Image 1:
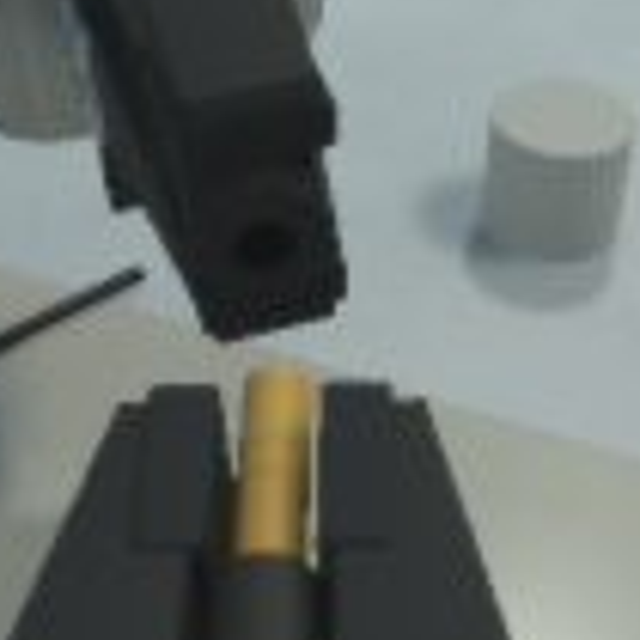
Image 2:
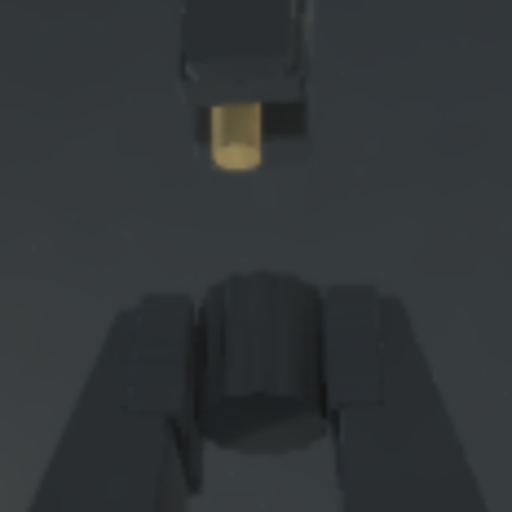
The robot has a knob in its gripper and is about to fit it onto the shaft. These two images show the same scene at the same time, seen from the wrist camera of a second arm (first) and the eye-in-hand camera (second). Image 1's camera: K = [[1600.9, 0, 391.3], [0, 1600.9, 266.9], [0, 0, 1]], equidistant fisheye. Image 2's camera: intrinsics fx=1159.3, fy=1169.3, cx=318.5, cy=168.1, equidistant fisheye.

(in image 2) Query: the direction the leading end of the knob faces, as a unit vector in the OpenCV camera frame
[-0.01, -0.77, 0.64]
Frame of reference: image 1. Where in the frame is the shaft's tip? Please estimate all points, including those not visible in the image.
[278, 389]
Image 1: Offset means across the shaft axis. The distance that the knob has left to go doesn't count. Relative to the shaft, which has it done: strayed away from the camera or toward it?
away
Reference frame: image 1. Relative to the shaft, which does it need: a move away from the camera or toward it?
toward
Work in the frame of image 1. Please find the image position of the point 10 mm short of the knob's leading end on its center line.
[254, 182]
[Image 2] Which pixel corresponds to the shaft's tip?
[237, 157]
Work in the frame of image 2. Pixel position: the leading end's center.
[264, 307]
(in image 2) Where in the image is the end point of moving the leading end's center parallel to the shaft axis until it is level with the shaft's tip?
[262, 145]
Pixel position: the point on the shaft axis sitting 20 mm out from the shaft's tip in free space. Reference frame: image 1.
[287, 235]
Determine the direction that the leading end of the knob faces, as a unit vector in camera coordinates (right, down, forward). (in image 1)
[0.16, 0.67, -0.72]
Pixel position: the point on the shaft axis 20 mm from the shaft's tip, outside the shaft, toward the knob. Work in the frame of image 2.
[237, 300]
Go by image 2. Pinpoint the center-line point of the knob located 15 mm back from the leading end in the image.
[261, 422]
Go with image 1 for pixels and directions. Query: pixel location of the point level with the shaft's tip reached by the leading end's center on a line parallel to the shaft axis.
[252, 416]
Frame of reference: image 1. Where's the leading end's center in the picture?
[264, 247]
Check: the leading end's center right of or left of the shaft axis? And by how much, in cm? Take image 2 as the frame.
Right, 0.3 cm
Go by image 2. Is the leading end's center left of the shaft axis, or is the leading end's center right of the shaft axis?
Right
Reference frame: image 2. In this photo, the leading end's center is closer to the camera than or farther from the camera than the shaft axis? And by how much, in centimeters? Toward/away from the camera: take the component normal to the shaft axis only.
Closer, 0.3 cm
